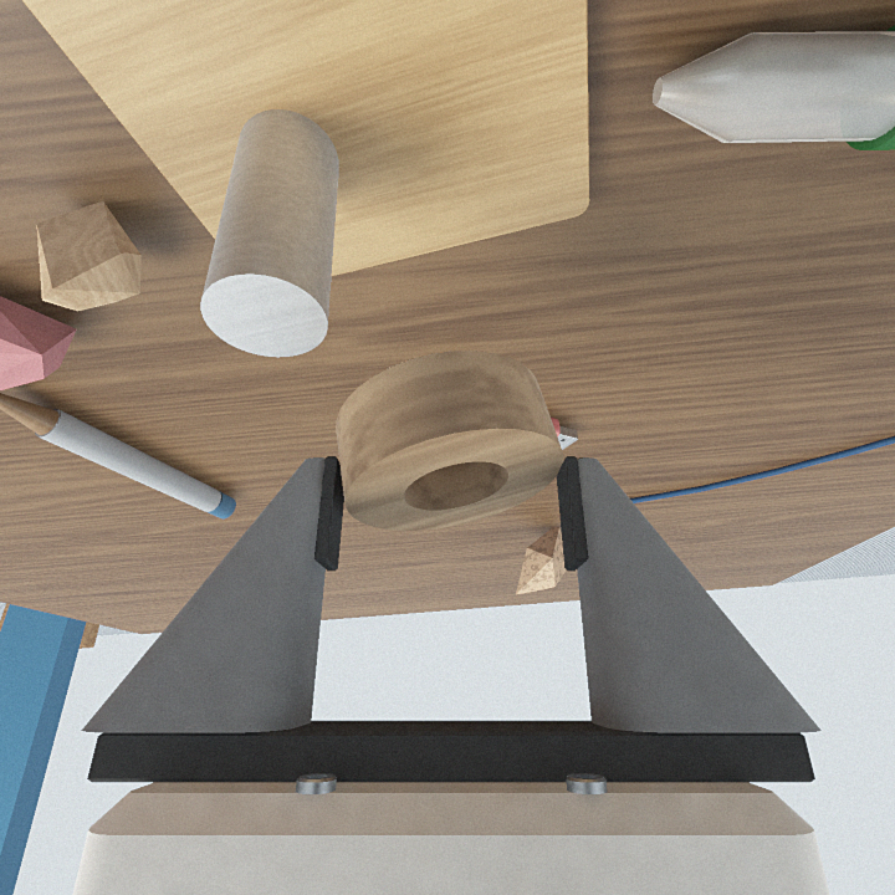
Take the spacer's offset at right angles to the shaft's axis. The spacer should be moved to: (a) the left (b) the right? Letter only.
a
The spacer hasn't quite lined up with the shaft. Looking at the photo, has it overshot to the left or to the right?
It has overshot to the right.
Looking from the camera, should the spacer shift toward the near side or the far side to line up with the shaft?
Near side
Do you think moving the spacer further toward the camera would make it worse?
No
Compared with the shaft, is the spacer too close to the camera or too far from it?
Too far
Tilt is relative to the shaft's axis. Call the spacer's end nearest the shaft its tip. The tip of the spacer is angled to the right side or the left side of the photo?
It is angled to the left side.
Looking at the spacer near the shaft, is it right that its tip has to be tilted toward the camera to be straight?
Yes
